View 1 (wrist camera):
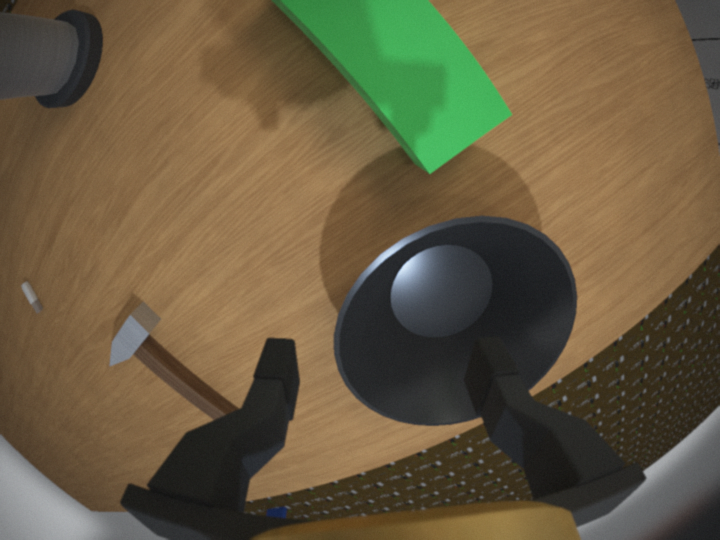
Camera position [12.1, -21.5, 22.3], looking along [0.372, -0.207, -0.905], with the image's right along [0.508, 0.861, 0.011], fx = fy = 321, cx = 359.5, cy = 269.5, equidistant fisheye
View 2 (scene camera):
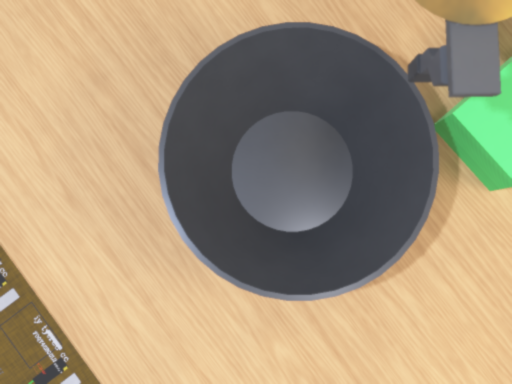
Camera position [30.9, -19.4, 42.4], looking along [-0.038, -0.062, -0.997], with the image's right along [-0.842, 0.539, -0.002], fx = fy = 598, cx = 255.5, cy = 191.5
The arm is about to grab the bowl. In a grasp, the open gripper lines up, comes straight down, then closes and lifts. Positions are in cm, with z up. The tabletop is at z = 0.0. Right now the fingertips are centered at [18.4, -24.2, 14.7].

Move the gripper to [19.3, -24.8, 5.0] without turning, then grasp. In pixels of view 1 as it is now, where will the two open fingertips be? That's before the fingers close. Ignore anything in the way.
[325, 266] and [417, 267]

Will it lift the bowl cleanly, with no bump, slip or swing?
No

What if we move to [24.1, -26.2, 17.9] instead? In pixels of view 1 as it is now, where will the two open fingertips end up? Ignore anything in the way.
[341, 525] and [480, 514]

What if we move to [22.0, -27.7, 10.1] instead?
[299, 372] and [404, 373]
